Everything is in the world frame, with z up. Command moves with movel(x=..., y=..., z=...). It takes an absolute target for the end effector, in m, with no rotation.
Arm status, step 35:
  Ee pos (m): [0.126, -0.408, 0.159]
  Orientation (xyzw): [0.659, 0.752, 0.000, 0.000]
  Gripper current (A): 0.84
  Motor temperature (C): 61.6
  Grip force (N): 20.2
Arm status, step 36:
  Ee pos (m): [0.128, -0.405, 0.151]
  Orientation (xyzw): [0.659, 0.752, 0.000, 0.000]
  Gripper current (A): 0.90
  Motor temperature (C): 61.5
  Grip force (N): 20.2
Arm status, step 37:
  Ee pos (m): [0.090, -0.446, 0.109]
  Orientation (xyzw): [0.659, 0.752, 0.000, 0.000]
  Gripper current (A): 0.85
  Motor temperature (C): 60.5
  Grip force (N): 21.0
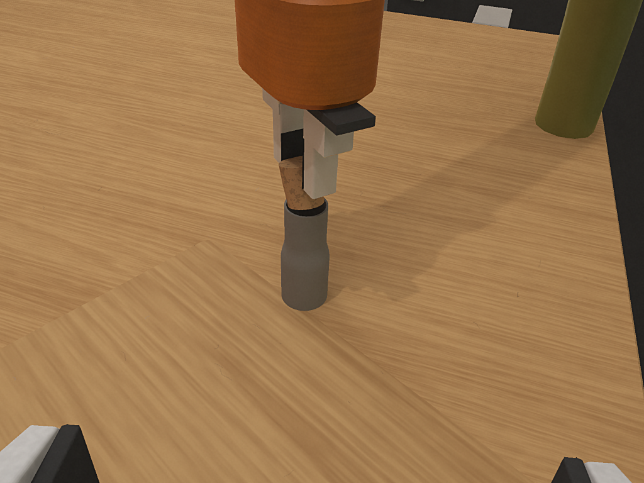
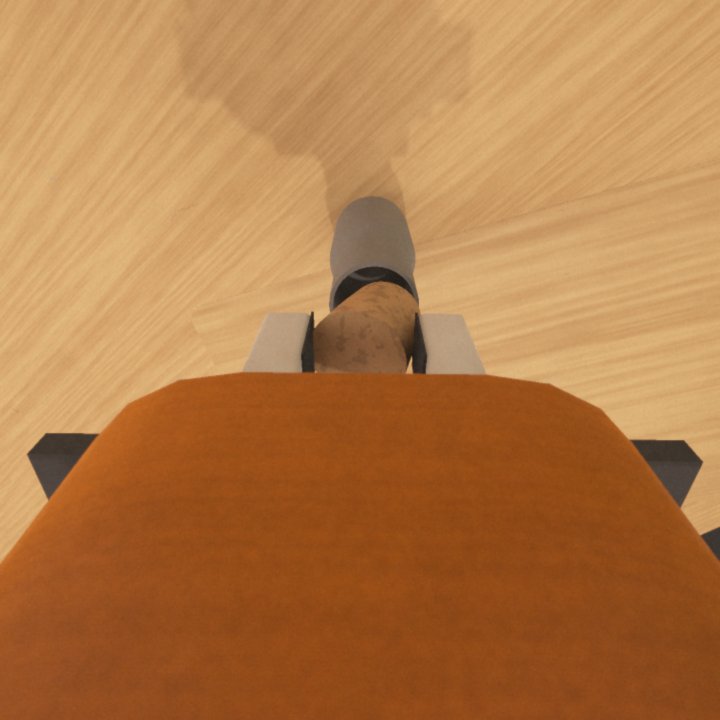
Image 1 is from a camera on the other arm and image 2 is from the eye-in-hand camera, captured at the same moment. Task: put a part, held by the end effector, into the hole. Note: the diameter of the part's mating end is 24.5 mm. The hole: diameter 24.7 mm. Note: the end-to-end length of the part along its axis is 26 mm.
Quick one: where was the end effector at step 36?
[0.128, -0.405, 0.151]
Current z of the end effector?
0.109 m
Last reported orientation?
[0.659, 0.752, 0.000, 0.000]
